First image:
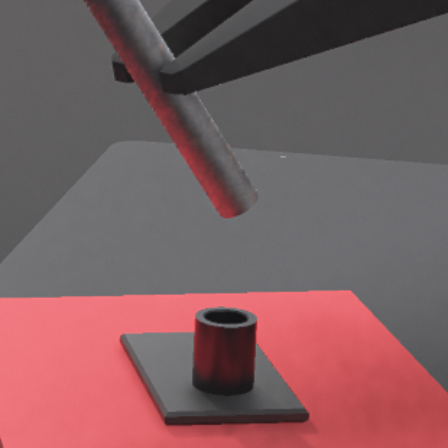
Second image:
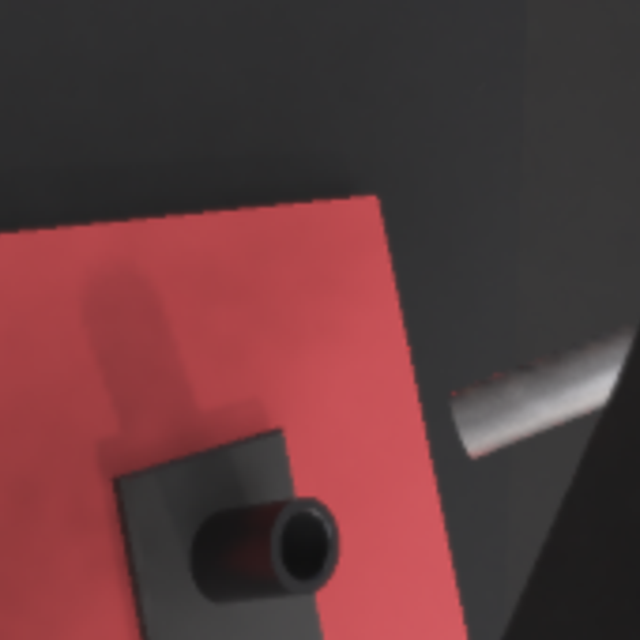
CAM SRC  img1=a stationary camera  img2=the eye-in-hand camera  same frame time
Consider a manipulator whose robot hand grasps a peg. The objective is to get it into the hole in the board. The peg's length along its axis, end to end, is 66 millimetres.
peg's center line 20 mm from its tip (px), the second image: (599, 371)
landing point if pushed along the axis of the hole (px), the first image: (231, 336)
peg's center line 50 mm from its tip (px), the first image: (122, 18)
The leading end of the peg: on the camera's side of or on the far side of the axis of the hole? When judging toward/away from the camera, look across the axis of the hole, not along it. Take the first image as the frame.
camera's side
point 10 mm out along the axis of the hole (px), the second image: (359, 537)
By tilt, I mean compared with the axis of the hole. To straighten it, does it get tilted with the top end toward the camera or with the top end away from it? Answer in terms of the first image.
Top away
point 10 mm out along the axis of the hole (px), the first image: (228, 273)
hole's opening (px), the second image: (306, 545)
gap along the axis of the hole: 29.8 mm
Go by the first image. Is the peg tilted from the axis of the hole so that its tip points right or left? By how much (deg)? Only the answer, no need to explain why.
right, 29°
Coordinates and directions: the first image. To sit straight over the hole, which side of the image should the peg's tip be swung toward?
Left
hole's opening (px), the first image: (226, 316)
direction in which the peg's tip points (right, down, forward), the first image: [0.55, 0.74, 0.38]
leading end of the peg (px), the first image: (238, 203)
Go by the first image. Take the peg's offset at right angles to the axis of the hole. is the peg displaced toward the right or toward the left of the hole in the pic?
toward the right
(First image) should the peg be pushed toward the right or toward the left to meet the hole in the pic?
toward the left
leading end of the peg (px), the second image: (460, 426)
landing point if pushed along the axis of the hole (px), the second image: (299, 454)
